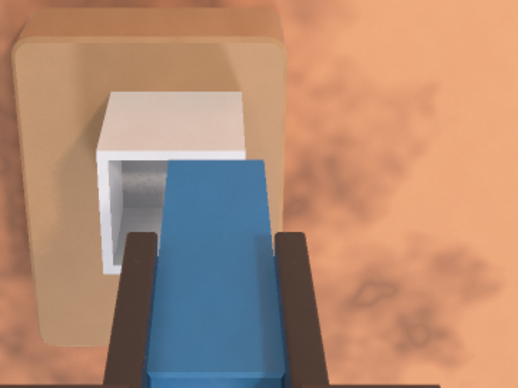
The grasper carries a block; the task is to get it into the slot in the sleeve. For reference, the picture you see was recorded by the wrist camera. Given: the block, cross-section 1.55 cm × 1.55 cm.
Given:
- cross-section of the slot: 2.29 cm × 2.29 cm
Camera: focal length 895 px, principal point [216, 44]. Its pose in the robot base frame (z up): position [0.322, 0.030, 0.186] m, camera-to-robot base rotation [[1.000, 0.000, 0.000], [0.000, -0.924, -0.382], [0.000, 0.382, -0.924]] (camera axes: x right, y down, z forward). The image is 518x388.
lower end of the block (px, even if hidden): [216, 199]
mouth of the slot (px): [172, 214]
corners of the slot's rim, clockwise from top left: [107, 160], [234, 160], [233, 265], [113, 265]
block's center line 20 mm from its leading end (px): [216, 273]
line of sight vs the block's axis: 32°
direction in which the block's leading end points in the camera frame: [0.00, -0.38, 0.93]
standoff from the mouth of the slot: 15 mm
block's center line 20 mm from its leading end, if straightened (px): [216, 273]
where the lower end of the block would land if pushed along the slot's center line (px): [216, 155]
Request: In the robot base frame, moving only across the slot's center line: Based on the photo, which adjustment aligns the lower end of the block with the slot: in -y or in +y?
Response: -y
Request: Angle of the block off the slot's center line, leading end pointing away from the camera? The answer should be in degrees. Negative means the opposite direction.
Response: 0
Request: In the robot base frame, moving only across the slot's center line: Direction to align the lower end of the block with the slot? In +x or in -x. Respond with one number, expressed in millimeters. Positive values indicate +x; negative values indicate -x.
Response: -8
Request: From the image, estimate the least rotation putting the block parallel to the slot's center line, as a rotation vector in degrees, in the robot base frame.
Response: [0, 0, 0]
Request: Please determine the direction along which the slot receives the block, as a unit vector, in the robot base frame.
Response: [0.00, 0.00, -1.00]
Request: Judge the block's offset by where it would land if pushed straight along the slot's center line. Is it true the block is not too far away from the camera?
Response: Yes
